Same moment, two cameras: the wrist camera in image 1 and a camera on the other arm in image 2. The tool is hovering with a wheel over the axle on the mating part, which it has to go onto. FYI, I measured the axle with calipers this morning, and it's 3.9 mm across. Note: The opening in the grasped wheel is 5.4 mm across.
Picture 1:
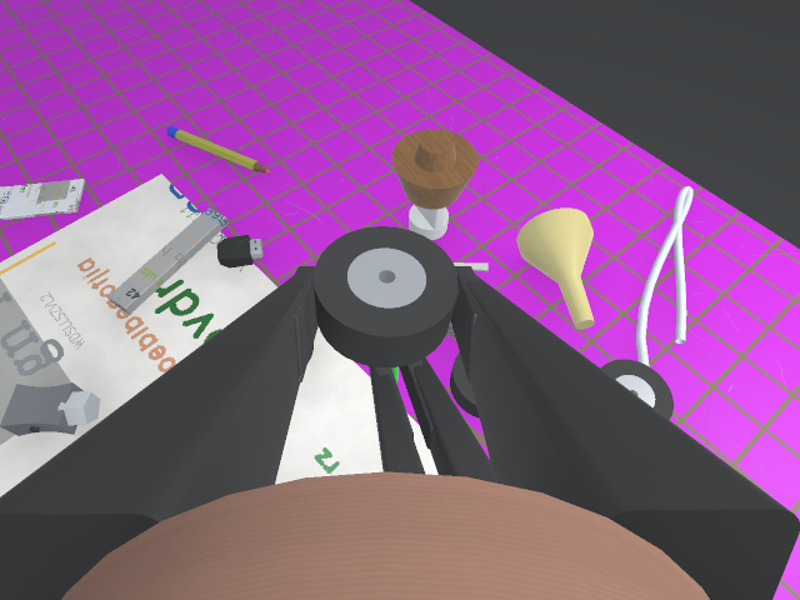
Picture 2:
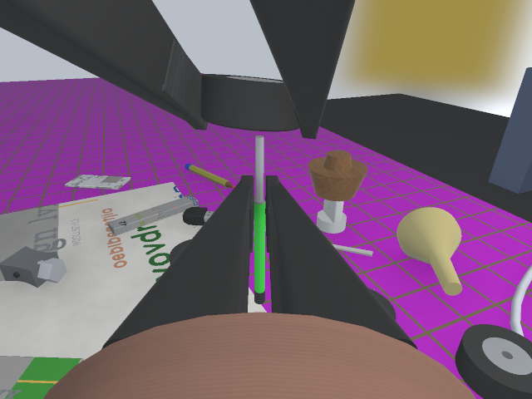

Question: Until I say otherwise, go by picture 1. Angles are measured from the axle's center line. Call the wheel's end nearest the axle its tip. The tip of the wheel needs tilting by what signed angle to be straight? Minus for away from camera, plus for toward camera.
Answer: -6°
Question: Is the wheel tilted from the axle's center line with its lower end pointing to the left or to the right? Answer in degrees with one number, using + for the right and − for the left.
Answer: -4
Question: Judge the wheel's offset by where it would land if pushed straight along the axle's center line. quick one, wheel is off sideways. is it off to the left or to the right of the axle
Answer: to the left
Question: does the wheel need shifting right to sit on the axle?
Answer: yes
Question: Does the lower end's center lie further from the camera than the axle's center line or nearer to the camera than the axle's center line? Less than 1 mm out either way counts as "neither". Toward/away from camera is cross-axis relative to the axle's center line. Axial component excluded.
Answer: nearer
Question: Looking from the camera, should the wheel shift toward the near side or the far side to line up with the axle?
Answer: Far side
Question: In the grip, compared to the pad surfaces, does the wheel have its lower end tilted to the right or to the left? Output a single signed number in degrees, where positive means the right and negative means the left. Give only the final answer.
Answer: -4
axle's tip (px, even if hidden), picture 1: [392, 317]
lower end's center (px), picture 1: [383, 311]
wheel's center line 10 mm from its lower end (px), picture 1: [385, 292]
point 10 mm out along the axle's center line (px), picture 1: [392, 301]
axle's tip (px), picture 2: [259, 136]
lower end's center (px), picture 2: [251, 121]
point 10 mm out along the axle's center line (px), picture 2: [259, 114]
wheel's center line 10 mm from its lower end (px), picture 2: [253, 98]
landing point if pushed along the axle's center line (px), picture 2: [251, 137]
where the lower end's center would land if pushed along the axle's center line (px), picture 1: [383, 322]
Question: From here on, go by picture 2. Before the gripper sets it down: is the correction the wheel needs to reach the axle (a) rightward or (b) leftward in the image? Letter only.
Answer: a
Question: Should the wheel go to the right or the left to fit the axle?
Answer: It should go to the right.
